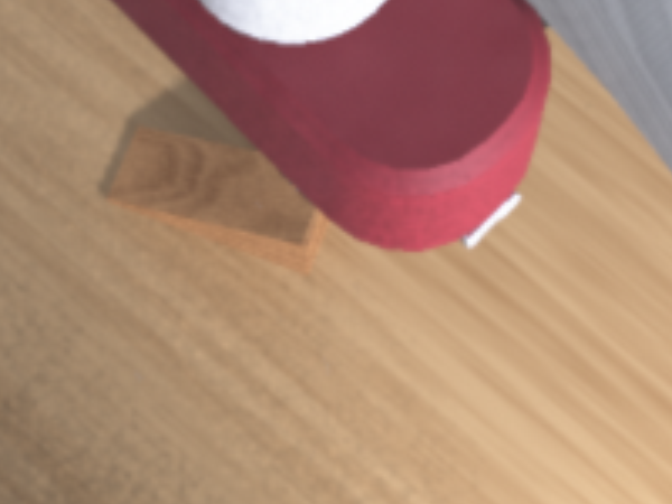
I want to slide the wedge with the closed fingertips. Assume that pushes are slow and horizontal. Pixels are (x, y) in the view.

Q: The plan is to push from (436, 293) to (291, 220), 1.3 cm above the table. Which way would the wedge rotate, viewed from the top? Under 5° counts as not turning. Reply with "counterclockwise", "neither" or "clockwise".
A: neither
